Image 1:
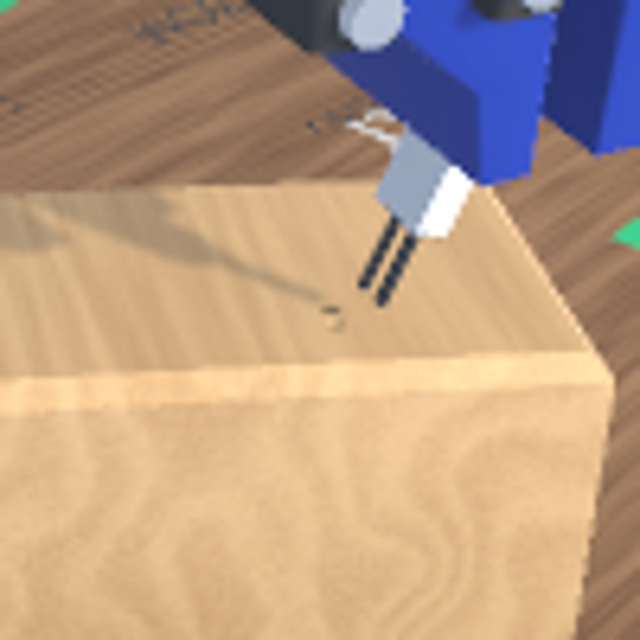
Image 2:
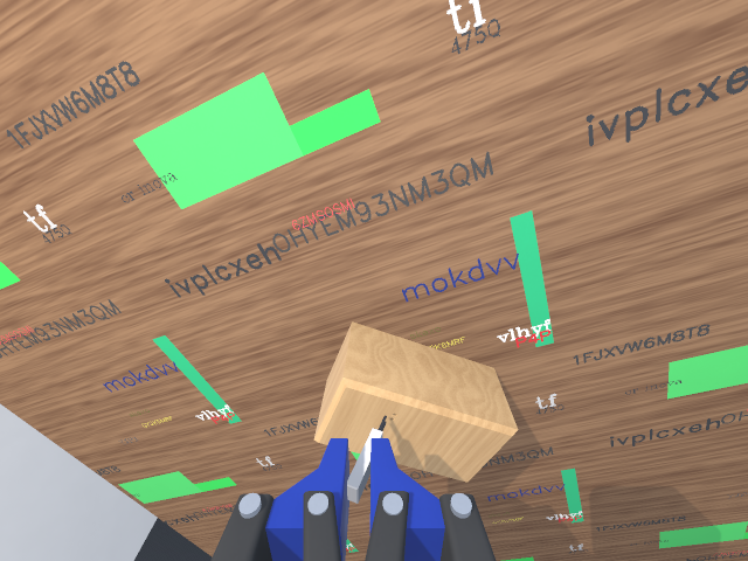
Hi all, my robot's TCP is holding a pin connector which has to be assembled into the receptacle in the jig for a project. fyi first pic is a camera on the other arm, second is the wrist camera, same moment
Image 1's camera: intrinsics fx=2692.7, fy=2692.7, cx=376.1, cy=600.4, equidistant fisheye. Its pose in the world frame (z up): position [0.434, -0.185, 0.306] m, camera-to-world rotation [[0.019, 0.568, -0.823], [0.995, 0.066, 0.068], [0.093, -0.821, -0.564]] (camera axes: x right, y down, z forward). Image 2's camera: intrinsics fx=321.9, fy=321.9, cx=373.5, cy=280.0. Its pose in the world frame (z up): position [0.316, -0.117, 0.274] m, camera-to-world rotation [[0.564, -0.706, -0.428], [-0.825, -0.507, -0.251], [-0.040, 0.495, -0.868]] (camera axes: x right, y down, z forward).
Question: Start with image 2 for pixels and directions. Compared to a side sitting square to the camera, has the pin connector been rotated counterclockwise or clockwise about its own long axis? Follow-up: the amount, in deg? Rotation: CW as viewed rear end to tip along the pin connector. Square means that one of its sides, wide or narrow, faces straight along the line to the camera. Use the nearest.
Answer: Unclear from this view: probably between 11° clockwise and 33° counterclockwise. A closer look or another angle would help.
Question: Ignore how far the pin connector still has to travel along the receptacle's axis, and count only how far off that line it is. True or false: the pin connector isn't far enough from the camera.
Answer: True
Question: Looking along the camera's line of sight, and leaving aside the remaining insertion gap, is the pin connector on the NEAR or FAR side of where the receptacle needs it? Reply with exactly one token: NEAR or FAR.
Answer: NEAR
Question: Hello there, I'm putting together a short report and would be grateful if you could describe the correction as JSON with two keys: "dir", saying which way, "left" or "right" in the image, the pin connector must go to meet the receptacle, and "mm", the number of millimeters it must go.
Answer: {"dir": "right", "mm": 2.8}
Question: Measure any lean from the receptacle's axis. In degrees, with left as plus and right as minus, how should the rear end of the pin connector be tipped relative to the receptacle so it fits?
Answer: -18°
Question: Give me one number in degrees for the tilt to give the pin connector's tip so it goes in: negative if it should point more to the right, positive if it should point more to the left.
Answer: +18°
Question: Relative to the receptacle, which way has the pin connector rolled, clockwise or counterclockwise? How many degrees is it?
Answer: Unclear from this view: probably between 13° counterclockwise and 57° counterclockwise. A closer look or another angle would help.
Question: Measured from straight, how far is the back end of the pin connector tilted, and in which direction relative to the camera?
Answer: 8°, toward the camera
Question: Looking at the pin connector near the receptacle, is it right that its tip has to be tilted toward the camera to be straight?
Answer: Yes
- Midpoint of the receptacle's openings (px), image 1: (332, 316)
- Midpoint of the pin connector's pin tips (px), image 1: (370, 296)
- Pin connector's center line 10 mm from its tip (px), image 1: (421, 193)
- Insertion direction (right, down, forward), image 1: [-0.09, 0.82, 0.56]
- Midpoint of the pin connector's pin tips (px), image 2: (385, 419)
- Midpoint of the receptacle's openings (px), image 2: (393, 417)
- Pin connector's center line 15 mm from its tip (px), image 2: (369, 455)
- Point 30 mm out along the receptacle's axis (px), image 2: (395, 513)
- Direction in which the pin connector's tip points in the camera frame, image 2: [0.36, -0.35, 0.86]
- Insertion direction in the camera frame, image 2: [0.04, -0.49, 0.87]
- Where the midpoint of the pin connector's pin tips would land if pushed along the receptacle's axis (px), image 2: (385, 414)
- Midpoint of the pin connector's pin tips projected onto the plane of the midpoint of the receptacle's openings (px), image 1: (368, 315)
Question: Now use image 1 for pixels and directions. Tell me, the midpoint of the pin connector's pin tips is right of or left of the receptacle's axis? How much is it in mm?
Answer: 3.0 mm right
